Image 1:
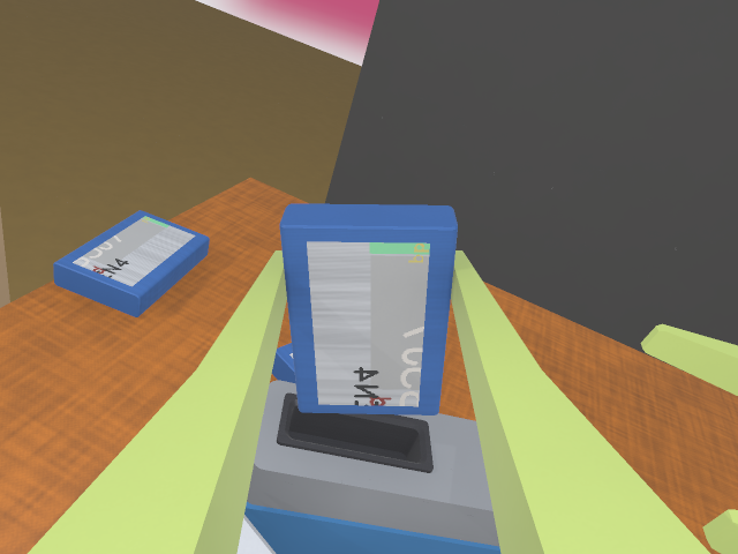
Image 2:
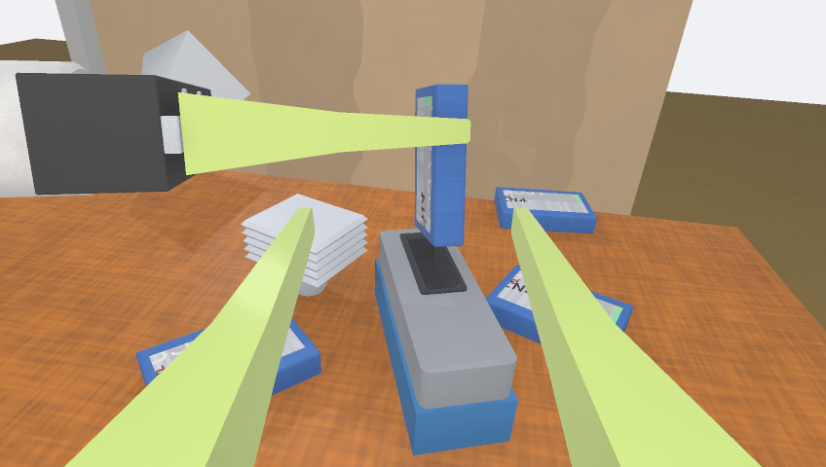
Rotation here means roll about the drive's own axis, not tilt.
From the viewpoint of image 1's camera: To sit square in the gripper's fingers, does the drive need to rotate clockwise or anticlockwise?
anticlockwise

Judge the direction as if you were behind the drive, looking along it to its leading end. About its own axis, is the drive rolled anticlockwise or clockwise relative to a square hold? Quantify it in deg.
2° clockwise

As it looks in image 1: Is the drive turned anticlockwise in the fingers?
no

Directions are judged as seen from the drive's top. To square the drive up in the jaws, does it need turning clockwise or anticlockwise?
anticlockwise
